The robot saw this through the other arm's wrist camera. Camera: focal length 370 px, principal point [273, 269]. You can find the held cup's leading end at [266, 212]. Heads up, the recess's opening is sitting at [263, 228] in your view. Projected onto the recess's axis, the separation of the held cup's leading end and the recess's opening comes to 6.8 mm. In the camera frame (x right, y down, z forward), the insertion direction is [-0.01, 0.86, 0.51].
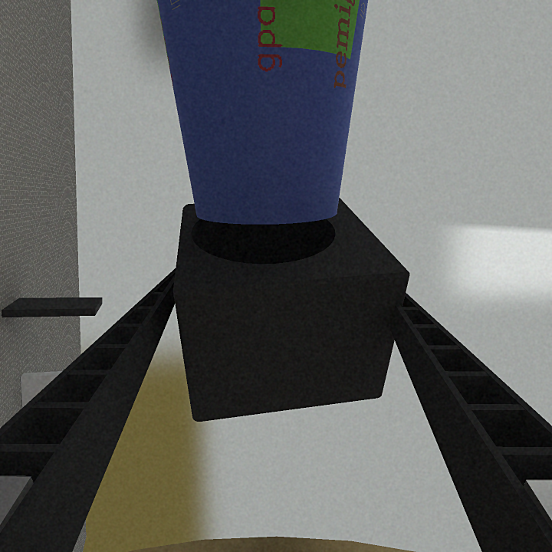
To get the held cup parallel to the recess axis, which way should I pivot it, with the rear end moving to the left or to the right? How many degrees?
Right, 1 degree
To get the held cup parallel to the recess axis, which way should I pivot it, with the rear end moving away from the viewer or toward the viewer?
Toward
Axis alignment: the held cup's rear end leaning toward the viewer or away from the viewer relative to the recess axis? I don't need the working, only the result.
Away
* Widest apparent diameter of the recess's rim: 143 px
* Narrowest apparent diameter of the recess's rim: 60 px
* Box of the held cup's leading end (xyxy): [197, 204, 336, 224]
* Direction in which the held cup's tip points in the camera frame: [0.01, 0.96, 0.28]
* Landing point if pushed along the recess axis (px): [266, 228]
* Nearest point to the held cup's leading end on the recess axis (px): [263, 212]
